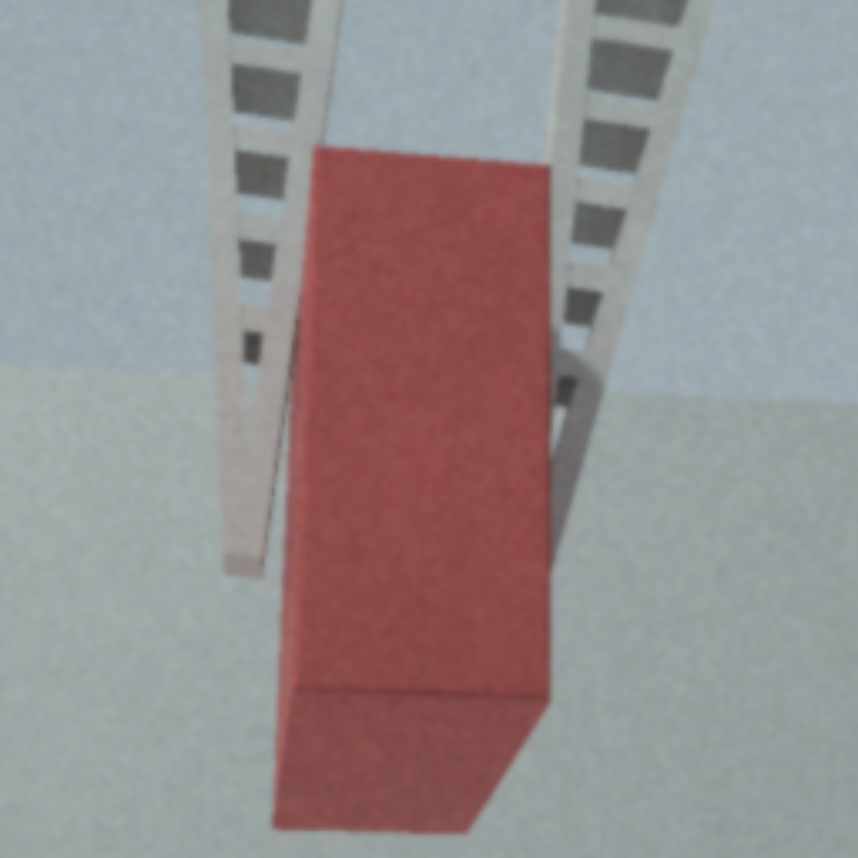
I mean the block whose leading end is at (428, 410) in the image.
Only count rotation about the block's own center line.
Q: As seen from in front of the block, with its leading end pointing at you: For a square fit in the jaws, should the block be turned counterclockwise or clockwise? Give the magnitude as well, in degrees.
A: clockwise, 5°
